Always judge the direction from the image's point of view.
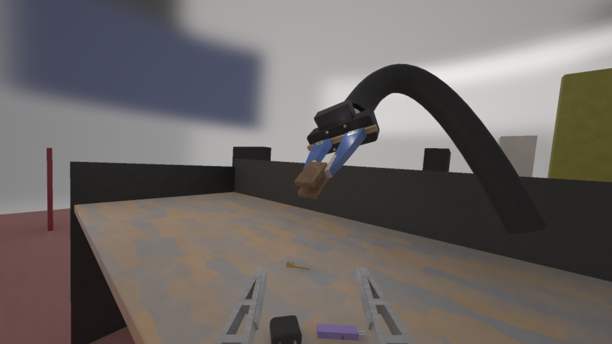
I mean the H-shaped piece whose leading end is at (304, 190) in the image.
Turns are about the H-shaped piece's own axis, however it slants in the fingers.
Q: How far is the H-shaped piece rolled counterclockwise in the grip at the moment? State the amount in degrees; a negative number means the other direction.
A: -16
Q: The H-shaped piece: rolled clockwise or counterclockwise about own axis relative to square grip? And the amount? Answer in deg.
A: 16° clockwise
